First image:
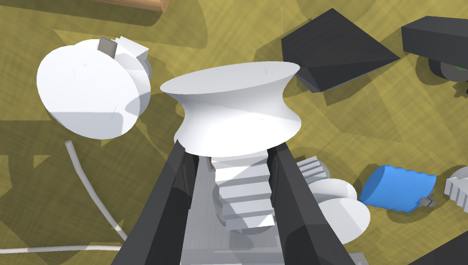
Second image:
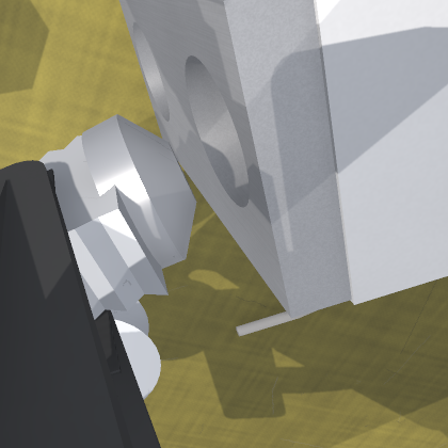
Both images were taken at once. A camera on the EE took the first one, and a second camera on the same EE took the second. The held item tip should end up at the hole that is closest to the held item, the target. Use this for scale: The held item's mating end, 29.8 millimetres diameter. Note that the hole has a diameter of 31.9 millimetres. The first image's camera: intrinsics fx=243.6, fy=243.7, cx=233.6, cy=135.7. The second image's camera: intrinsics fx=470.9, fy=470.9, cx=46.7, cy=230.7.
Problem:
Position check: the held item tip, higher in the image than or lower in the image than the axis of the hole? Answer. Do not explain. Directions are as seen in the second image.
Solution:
Lower
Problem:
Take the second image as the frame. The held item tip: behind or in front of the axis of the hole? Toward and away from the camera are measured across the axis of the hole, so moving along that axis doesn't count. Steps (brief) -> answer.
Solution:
The second image: tip at (182, 172), hole at (214, 133)
The first image: tip at (249, 211), hole at (247, 209)
Let g be the gap along the axis, d the offset away from the second image's camera, and s the offset downward in the second image
s ≈ 4.7 mm
In the second image it looks 7.4 mm out along the axis: 0.98 g + 0.21 d = 7.4
In the first image it looks 1.0 mm across the axis (right is positive): -0.51 d - 0.86 s = 1.0
Solving: g = 9.7 mm, d = -9.9 mm
Answer: In front
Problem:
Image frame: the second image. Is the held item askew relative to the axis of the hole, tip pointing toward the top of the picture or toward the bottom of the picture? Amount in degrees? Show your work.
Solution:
Tip at (182, 172)
20 mm back along its center line: (86, 217)
If it were straight, that would be at (81, 210)
The difference has a component of 8.3 px toward the bottom of the picture
At about 5.15 px/mm, that's 8.3 / 5.15 = 1.6 mm
Its rear end leans asin(1.6 / 20) = 5° that way, so its tip points toward the top of the picture
Answer: Up, 5 degrees
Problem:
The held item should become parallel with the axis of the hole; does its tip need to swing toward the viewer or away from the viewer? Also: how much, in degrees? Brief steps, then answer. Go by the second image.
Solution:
If it were straight, the held item would be seen about 83° from end-on
It's seen about 91° from end-on
Its rear end leans 91 - 83 = 8° away from the viewer, so its tip points toward the viewer
Answer: Away, 8 degrees
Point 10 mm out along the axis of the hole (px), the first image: (247, 194)
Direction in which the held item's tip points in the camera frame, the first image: [0.14, 0.90, 0.41]
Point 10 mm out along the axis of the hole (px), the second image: (166, 152)
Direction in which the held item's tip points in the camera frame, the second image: [0.86, -0.41, -0.31]
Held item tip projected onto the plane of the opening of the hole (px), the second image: (234, 152)
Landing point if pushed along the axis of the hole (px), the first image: (248, 226)
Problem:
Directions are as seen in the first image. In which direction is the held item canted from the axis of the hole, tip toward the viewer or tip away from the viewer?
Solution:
Toward
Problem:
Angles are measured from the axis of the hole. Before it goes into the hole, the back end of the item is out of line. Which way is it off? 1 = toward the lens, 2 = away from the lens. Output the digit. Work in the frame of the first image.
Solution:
2
